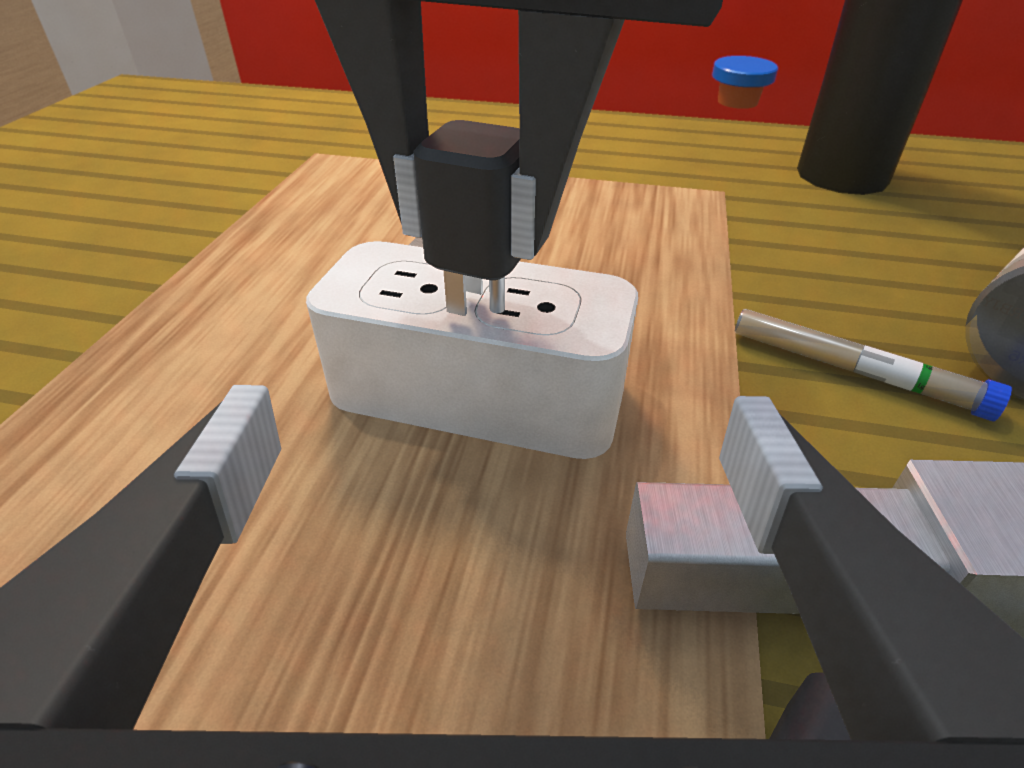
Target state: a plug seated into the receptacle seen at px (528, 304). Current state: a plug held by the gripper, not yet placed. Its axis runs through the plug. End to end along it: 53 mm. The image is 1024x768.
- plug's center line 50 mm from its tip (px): [474, 149]
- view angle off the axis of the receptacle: 56°
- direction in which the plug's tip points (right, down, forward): [0.00, 0.75, 0.67]
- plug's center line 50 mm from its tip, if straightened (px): [474, 148]
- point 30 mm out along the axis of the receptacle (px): [530, 219]
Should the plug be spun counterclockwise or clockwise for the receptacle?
Counterclockwise
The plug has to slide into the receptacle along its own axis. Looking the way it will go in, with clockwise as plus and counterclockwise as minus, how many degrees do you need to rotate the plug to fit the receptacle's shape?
-6°
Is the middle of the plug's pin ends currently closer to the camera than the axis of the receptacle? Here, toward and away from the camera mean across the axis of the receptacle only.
yes
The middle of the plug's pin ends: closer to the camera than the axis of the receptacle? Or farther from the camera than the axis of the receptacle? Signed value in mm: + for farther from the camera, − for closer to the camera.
-4.5
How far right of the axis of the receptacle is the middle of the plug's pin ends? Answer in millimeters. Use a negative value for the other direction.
-15.5
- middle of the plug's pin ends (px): [480, 306]
